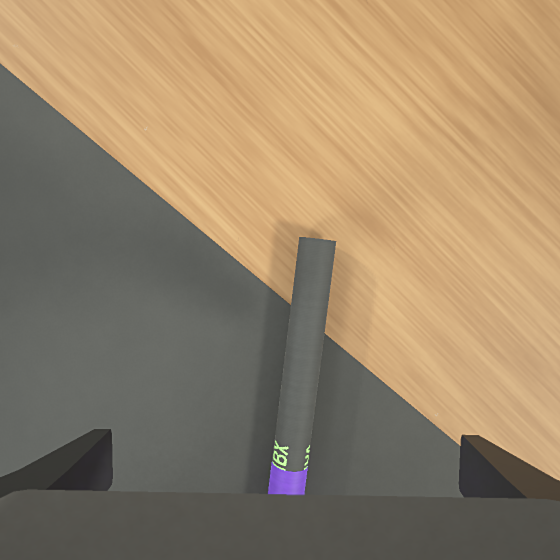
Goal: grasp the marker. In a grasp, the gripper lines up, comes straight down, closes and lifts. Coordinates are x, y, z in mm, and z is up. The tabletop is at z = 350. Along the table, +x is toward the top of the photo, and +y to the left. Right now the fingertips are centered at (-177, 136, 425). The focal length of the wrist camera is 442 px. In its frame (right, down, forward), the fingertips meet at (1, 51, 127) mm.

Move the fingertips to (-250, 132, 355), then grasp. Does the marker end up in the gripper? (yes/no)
yes
